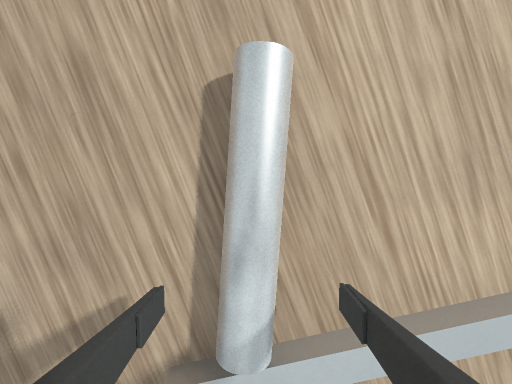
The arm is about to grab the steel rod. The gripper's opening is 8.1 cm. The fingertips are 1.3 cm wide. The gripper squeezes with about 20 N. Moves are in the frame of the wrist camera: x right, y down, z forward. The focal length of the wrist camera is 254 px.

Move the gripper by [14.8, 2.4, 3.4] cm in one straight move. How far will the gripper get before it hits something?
About 3.3 cm
